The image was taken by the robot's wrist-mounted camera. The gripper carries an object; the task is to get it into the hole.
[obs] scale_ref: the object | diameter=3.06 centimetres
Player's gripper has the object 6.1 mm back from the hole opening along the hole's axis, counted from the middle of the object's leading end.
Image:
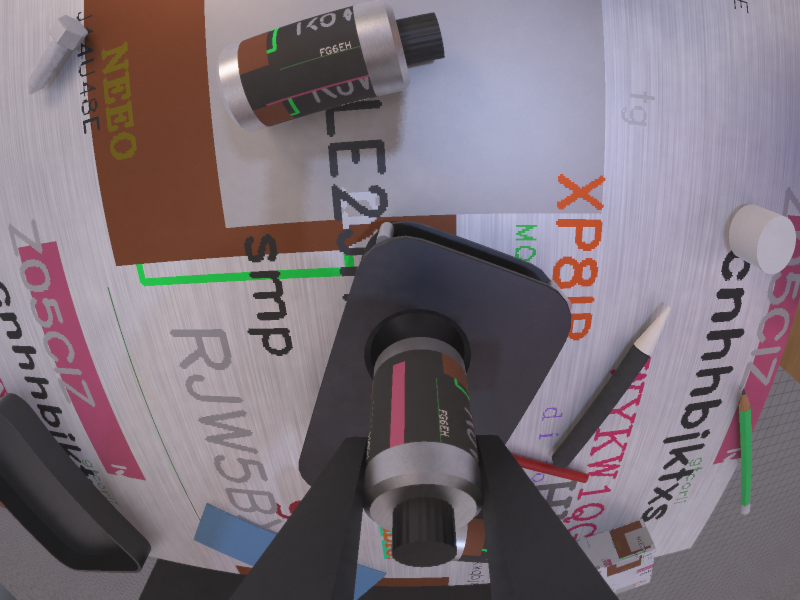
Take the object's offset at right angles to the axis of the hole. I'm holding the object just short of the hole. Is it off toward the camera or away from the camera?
It's off away from the camera.
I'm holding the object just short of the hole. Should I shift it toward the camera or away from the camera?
I should shift it toward the camera.
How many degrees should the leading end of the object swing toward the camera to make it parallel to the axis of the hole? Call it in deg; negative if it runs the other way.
-8
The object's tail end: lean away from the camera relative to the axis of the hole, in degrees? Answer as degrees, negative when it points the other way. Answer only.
8
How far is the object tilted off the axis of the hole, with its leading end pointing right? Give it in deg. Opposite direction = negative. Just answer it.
-1
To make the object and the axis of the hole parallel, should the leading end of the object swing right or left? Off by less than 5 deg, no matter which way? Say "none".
none
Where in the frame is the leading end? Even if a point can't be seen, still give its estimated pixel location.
[419, 369]
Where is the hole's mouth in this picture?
[417, 357]
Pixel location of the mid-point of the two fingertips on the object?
[422, 443]
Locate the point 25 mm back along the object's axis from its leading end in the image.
[421, 424]
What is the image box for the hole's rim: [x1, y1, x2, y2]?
[370, 314, 465, 396]
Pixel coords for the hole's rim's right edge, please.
[465, 357]
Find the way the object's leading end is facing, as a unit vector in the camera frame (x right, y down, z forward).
[0.01, -0.53, 0.85]
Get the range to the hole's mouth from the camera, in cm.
15.5 cm
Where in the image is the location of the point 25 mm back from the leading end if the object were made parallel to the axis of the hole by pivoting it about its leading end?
[419, 415]
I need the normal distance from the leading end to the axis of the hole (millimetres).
1 mm
